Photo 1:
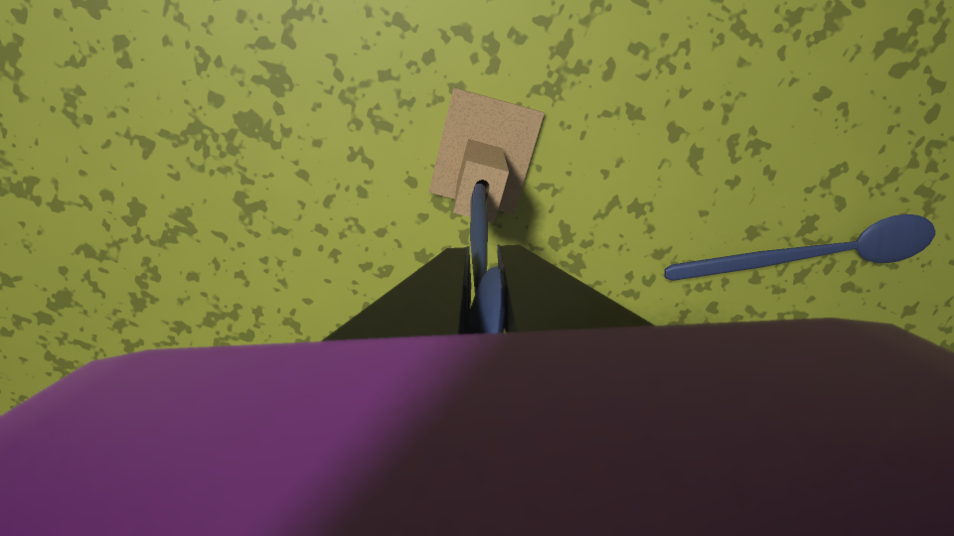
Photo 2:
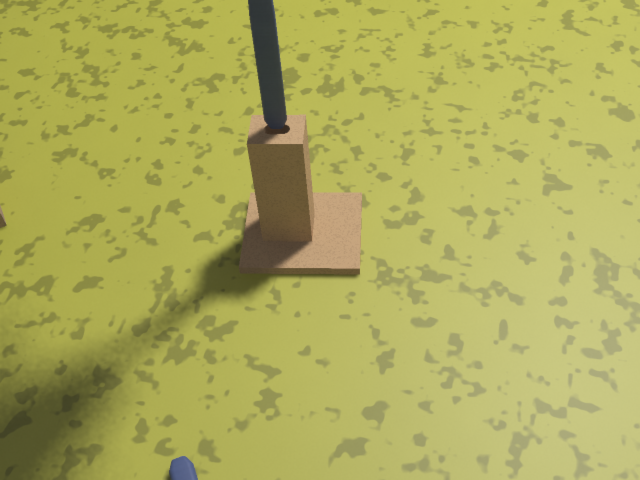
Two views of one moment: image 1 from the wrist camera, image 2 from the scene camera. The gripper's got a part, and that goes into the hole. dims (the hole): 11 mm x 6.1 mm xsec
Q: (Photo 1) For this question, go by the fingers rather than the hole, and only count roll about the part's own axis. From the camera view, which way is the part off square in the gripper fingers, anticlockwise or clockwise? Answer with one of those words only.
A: clockwise
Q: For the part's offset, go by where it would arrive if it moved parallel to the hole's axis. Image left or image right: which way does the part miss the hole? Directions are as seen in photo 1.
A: Image left
